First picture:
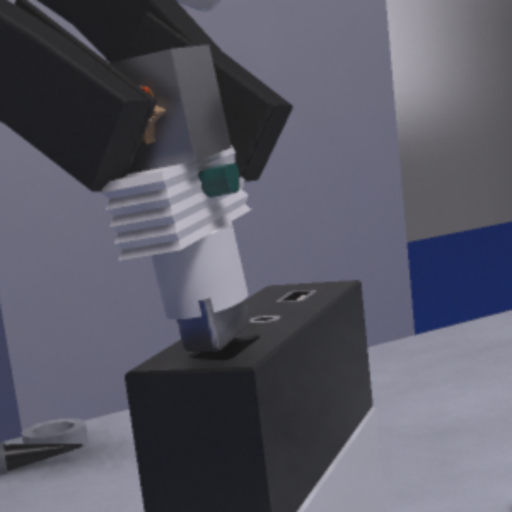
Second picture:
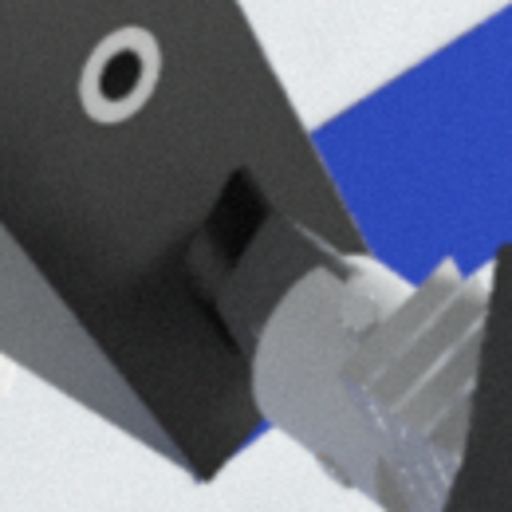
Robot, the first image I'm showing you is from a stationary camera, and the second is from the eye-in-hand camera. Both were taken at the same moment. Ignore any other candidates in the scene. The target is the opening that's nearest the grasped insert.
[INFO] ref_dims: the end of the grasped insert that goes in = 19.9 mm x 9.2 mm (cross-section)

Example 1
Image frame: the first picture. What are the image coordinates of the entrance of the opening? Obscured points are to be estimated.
[222, 348]

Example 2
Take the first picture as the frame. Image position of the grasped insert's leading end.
[215, 339]

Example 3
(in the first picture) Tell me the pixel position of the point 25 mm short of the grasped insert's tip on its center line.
[186, 216]

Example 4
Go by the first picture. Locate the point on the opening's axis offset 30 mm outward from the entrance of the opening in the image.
[203, 198]

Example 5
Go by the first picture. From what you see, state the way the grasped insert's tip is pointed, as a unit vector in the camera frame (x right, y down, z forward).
[0.21, 0.95, 0.25]

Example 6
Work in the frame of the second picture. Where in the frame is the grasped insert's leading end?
[270, 303]

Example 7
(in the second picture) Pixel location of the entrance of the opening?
[246, 274]

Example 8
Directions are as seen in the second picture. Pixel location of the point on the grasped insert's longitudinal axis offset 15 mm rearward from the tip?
[391, 392]

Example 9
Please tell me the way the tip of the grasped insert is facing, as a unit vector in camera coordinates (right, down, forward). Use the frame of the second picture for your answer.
[-0.76, -0.50, 0.41]

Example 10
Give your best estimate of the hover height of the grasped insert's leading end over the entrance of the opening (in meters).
0.0024

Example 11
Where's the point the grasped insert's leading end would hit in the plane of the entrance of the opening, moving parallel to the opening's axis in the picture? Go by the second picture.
[251, 292]

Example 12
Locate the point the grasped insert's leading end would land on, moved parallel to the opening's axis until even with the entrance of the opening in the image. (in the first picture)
[216, 350]

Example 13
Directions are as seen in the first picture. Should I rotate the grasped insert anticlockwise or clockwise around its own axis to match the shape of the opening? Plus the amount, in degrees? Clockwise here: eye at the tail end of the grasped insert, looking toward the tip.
1.0° anticlockwise

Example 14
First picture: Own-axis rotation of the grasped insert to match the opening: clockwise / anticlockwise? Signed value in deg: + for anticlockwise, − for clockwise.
+1.0

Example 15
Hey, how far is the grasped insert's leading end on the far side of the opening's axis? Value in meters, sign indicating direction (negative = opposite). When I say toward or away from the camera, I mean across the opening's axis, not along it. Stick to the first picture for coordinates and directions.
-0.0019

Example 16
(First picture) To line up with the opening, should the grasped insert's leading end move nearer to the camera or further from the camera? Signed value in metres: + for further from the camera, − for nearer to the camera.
+0.0019

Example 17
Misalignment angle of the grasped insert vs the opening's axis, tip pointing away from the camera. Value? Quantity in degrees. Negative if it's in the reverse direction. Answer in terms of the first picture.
+1.4

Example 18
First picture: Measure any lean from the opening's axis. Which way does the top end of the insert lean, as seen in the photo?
Left

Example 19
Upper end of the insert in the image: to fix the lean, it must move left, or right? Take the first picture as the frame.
right

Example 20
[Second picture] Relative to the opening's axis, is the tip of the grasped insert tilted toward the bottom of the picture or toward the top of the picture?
up

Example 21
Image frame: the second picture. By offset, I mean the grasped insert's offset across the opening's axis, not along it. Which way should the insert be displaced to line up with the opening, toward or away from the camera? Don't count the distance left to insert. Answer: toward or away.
toward
